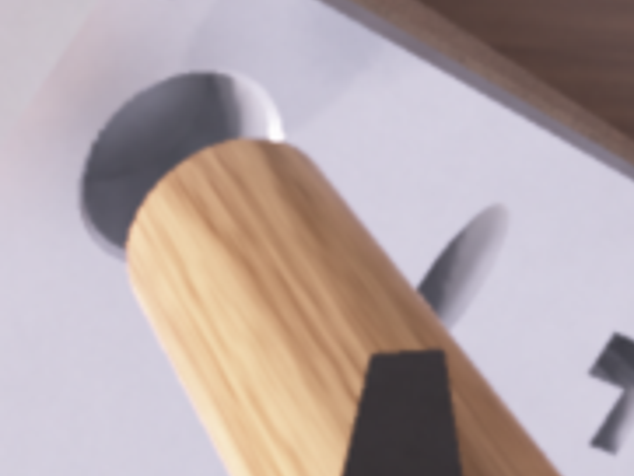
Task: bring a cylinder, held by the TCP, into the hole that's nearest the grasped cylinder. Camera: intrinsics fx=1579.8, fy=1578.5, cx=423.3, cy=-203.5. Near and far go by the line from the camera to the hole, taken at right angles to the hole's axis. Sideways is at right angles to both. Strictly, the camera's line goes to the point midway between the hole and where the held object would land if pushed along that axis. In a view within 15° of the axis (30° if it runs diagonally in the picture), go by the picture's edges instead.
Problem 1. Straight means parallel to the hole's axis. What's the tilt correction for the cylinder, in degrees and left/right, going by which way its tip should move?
4.4° left

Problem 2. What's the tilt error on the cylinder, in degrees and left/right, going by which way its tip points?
4.4° right

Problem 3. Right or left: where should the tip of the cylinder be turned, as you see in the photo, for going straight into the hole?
left

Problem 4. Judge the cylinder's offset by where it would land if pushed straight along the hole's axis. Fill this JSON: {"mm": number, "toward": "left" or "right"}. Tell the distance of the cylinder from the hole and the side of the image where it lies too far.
{"mm": 1, "toward": "left"}

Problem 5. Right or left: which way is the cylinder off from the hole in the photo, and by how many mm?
Left, 1 mm

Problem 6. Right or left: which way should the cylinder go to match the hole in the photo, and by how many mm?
Right, 1 mm

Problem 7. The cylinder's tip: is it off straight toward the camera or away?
Away, by 3.5°.

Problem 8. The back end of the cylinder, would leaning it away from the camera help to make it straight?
Yes

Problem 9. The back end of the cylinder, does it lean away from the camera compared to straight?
No
